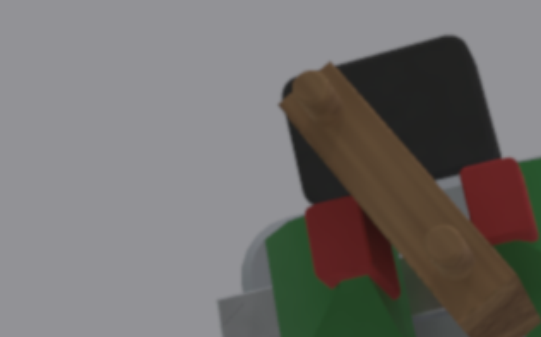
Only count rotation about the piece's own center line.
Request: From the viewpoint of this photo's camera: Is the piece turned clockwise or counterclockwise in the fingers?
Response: counterclockwise

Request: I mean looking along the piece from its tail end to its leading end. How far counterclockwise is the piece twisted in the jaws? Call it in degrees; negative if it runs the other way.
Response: -27

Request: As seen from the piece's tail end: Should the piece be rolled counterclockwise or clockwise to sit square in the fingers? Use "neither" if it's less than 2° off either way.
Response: counterclockwise

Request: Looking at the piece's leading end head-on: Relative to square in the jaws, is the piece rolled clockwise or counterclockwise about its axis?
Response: counterclockwise
